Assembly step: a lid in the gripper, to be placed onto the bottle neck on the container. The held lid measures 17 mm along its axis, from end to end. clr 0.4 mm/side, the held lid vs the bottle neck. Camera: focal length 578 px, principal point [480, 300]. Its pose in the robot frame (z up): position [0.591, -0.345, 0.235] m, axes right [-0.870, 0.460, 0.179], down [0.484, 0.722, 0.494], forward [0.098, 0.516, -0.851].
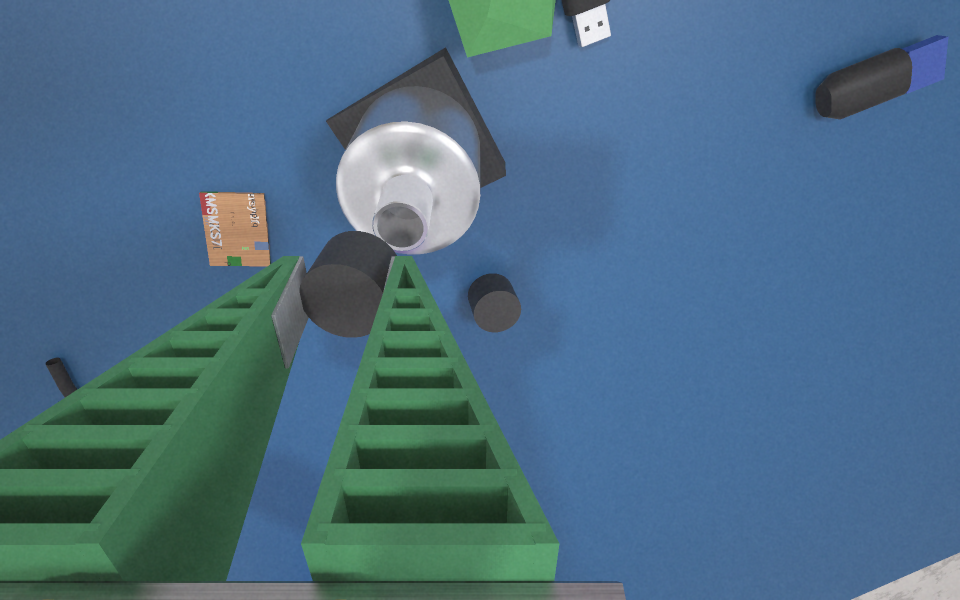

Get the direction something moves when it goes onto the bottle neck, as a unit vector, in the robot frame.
[-0.20, 0.00, -0.98]
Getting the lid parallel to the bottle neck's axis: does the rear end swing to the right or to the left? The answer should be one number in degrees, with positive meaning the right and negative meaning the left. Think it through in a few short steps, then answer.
Leading end at [361, 266]
10 mm back along its center line: [351, 286]
If it were straight, that would be at [355, 287]
The difference has a component of 4.0 px to the left
At about 4.0 px/mm, that's 4.0 / 4.0 = 1.0 mm
Its rear end leans asin(1.0 / 10) = 6° that way, so its leading end points to the right
Answer: 6
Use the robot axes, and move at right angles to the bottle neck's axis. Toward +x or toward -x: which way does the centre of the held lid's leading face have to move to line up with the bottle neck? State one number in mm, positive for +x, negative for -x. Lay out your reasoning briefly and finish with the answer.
Move to the right ≈ 7.6 mm, along [-0.68, 0.72, 0.14]
Move further from the camera ≈ -2.0 mm, along [0.70, 0.70, -0.14]
x: 7.6 × -0.68 + -2.0 × 0.7 = -6.6 mm
Answer: -6.6
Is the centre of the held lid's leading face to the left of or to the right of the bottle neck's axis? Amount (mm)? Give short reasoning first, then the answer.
Leading end at [361, 266], bottle neck at [400, 227]
Gap along the axis ≈ 22.9 mm
Pushed straight on, it lands at [374, 225]
Its miss has a component of 25.6 px to the left
Scale that way ≈ 3.36 px/mm
Offset = 25.6 / 3.36 = 7.6 mm
Answer: 7.6 mm left
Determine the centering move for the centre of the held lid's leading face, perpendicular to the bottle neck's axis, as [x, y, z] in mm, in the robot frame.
[-6.6, 4.1, 1.4]
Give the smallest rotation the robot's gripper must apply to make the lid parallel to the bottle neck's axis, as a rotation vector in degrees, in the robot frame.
[-3, -5, 1]
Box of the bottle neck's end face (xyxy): [372, 201, 428, 251]
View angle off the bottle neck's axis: 29°
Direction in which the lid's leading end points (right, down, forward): [0.10, -0.56, 0.82]
